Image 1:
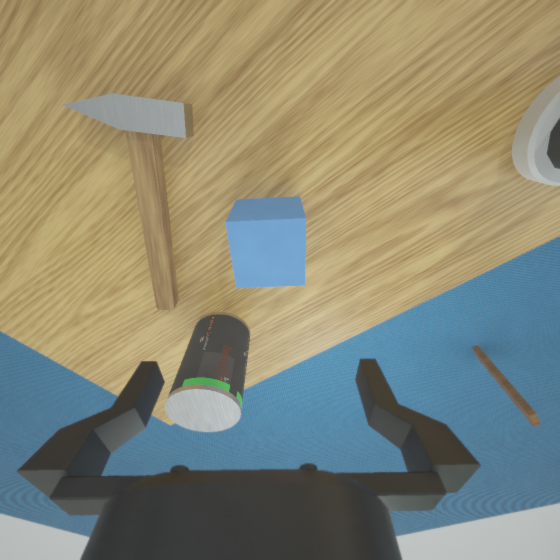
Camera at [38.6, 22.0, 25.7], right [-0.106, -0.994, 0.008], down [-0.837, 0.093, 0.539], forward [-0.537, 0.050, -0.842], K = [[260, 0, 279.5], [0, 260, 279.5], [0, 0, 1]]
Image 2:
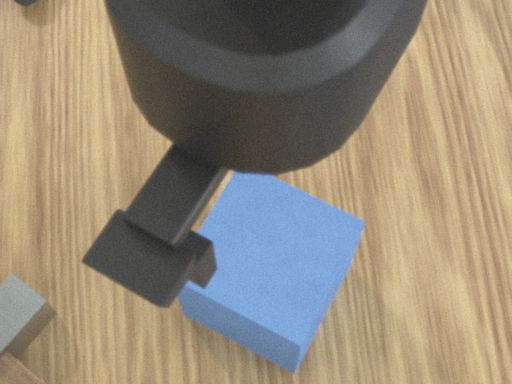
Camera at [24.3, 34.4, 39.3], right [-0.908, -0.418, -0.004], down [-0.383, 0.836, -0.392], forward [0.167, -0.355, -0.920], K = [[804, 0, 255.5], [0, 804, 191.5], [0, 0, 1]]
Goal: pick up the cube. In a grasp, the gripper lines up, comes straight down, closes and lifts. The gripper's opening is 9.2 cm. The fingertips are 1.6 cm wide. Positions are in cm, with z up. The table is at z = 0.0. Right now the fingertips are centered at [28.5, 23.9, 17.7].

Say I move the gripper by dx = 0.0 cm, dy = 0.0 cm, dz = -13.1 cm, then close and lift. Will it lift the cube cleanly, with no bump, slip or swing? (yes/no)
yes

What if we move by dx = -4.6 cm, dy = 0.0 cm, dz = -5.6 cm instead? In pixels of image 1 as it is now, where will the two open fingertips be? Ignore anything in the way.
[211, 348] and [334, 347]

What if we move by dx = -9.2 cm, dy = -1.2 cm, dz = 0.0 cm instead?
[227, 461] and [367, 459]

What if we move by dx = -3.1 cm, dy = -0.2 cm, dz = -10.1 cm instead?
[220, 296] and [327, 294]

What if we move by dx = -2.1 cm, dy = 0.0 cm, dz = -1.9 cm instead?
[186, 368] and [346, 366]

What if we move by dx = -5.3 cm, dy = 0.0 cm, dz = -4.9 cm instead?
[211, 363] and [336, 361]

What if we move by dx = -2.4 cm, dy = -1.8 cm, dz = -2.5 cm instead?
[221, 359] and [375, 358]

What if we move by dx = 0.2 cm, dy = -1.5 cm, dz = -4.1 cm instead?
[210, 310] and [365, 308]

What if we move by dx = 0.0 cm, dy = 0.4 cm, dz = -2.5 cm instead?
[171, 334] and [338, 332]
